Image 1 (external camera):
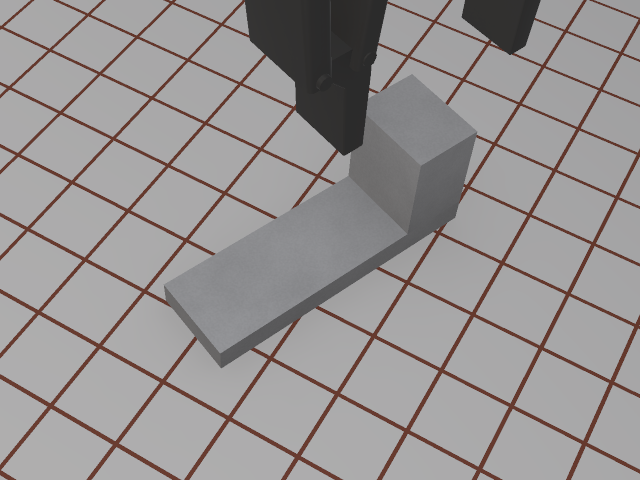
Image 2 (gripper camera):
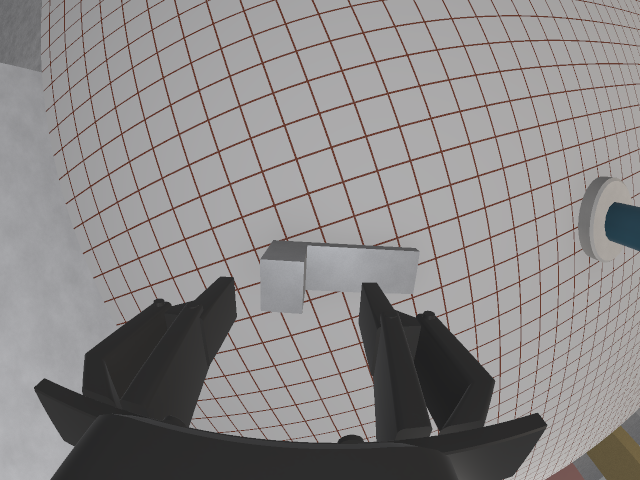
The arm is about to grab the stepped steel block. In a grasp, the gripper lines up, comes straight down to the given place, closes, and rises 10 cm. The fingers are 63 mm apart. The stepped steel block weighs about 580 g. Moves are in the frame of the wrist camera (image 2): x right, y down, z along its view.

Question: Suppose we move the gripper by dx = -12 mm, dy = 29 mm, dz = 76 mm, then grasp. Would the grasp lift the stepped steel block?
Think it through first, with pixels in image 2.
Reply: Open fingertips: (249, 315) and (330, 319)
Their height above the table: 15 mm
Way in: clear.
Between the pads: nothing. They close 11 mm to the side of it.
Answer: No.
